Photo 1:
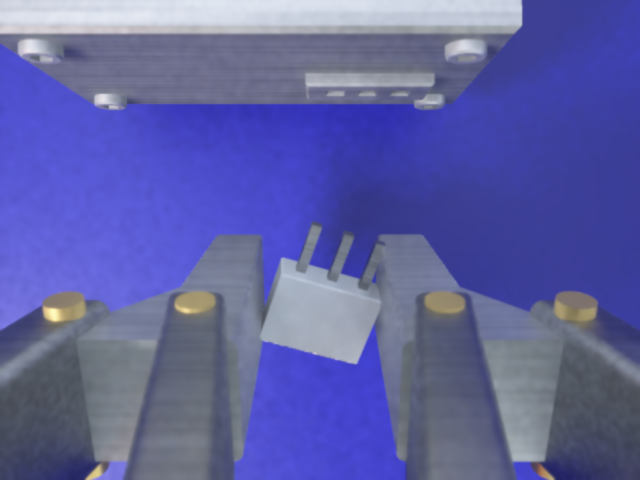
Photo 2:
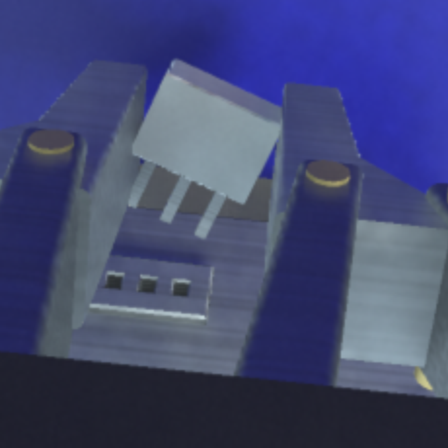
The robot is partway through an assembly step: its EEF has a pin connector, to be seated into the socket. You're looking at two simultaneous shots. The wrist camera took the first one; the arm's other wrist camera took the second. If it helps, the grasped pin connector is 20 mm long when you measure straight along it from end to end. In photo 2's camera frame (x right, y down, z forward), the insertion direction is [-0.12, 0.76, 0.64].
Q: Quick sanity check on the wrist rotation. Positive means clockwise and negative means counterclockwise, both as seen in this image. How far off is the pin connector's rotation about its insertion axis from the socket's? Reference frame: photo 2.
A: 7°
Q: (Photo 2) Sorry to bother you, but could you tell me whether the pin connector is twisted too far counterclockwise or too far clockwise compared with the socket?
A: Clockwise
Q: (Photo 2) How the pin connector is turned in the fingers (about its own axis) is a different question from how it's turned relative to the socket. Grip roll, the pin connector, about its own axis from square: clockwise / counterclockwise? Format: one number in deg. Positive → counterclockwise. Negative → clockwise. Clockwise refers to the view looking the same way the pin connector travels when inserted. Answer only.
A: -2
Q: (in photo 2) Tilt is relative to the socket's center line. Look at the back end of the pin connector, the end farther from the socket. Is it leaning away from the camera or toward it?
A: Away
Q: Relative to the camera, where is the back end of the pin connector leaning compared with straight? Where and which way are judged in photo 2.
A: Away from the camera
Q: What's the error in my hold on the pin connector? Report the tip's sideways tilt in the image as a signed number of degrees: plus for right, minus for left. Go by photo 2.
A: -22°
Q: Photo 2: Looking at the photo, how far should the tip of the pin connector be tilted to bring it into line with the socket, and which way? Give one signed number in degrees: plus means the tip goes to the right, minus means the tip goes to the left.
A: 22°
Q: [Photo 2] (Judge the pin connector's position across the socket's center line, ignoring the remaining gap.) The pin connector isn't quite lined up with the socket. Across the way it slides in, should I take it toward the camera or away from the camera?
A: away
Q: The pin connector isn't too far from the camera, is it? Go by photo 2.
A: No, it isn't.
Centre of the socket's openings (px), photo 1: (367, 93)
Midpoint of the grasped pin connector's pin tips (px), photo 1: (349, 233)
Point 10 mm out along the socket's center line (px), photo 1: (367, 157)
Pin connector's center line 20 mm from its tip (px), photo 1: (307, 341)
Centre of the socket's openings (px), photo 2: (147, 284)
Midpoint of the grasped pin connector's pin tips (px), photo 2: (165, 218)
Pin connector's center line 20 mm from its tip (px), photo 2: (227, 93)
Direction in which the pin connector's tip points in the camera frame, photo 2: [-0.43, 0.87, 0.24]
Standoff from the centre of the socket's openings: 22.1 mm
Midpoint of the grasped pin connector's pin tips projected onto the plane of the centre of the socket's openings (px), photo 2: (163, 308)
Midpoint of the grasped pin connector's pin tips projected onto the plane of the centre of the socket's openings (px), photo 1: (349, 87)
